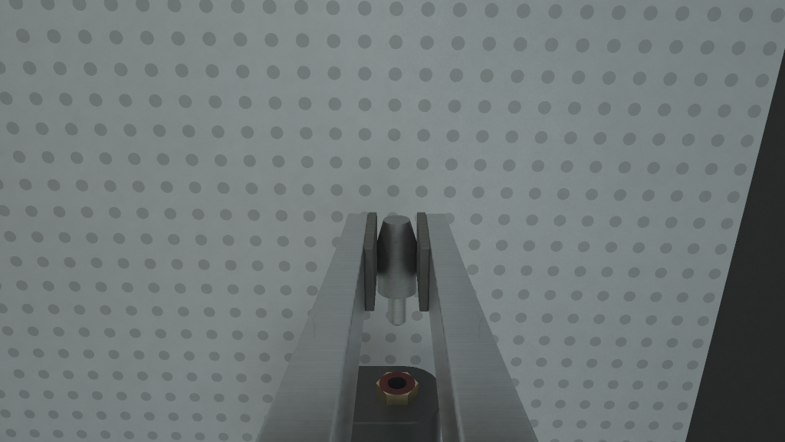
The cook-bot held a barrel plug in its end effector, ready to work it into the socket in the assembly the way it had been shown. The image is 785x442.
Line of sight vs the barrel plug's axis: 59 degrees
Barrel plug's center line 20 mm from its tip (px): (396, 262)
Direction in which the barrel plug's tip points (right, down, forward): [0.01, 0.94, 0.35]

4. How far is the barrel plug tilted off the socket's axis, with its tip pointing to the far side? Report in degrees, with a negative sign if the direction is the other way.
0
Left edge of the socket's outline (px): (387, 383)
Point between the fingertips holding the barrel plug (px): (396, 240)
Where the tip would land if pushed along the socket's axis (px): (397, 377)

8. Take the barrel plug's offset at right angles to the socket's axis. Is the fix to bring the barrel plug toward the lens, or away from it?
Toward the lens, 2.8 mm.
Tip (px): (397, 322)
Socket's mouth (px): (397, 383)
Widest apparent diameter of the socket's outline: 19 px
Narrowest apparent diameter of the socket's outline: 12 px
